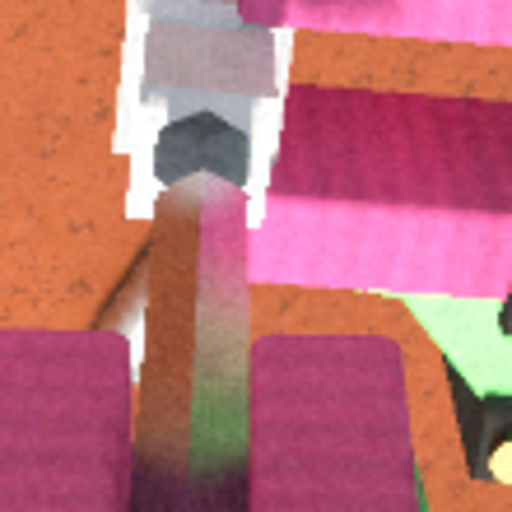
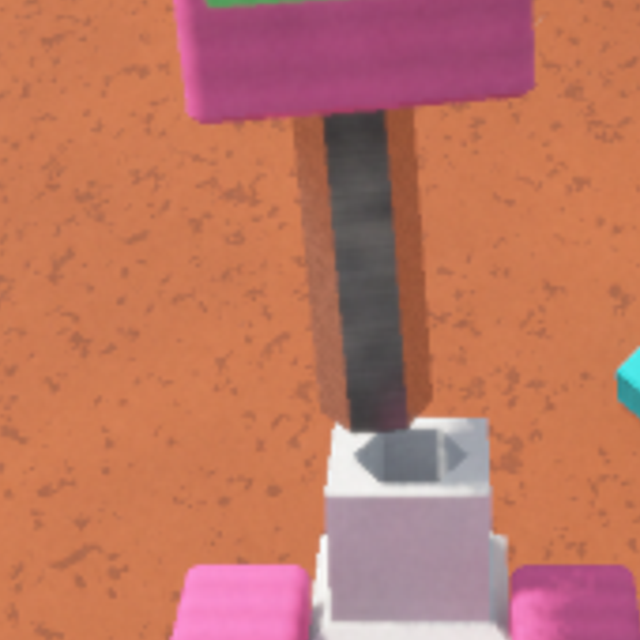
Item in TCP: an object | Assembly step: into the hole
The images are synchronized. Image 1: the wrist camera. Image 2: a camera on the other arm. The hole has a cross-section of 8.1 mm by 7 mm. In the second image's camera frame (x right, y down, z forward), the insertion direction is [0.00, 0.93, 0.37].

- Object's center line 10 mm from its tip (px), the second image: (366, 278)
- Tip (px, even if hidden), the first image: (202, 211)
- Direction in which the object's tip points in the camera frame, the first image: [0.03, -0.42, 0.91]
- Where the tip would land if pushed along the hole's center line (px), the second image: (378, 457)
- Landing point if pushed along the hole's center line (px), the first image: (203, 184)
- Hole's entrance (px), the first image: (201, 157)

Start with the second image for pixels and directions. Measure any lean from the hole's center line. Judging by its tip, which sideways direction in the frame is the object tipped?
Right

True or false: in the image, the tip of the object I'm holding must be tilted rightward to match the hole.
False

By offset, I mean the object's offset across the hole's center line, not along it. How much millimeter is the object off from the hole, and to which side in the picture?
2.2 mm to the left

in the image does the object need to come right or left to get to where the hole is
right

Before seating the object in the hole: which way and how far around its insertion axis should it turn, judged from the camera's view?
clockwise 6°

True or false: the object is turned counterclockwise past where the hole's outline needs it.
True
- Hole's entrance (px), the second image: (409, 454)
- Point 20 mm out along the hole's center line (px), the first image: (197, 321)
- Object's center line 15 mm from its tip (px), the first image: (196, 348)
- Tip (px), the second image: (377, 411)

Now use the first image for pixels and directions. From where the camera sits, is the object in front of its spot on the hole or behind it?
behind
